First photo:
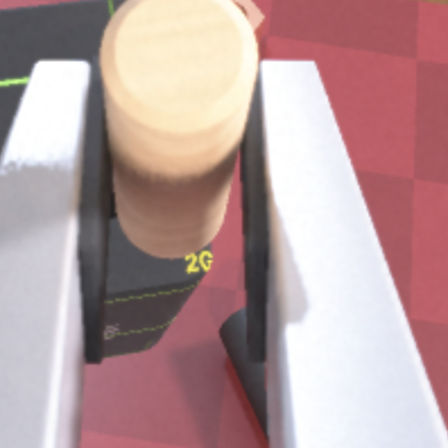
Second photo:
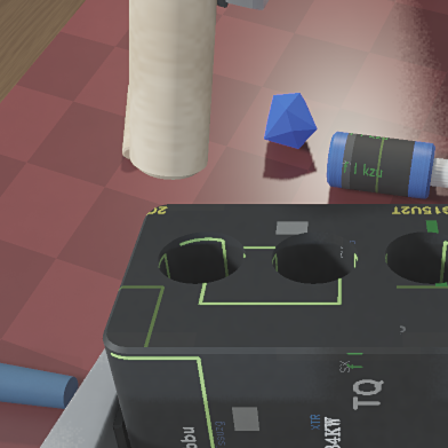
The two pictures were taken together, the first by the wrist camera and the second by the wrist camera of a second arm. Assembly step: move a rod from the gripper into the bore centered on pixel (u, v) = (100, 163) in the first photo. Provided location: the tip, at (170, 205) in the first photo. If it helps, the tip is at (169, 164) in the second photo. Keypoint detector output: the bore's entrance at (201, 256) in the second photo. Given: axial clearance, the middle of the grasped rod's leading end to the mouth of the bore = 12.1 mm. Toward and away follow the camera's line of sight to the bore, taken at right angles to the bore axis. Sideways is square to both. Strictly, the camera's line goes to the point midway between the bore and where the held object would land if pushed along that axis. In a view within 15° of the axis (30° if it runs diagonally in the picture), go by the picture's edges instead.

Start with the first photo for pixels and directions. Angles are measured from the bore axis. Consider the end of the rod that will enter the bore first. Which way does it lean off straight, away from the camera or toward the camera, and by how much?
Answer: Away from the camera, 8°

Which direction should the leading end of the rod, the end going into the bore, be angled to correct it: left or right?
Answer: left

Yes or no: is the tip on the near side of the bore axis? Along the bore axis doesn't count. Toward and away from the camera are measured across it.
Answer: yes

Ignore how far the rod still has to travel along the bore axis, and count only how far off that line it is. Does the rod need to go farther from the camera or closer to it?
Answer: Farther from the camera, by 5.4 mm.

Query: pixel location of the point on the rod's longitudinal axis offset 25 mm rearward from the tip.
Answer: (173, 157)

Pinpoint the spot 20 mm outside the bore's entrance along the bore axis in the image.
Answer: (118, 110)

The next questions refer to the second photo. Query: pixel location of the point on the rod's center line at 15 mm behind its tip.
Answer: (171, 80)

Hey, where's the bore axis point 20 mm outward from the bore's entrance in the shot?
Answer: (186, 152)

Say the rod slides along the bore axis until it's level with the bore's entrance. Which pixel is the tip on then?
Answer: (178, 223)

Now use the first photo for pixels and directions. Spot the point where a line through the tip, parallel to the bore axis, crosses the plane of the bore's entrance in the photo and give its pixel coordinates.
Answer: (156, 233)

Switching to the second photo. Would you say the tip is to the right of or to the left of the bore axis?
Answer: left

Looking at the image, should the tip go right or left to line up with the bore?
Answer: right
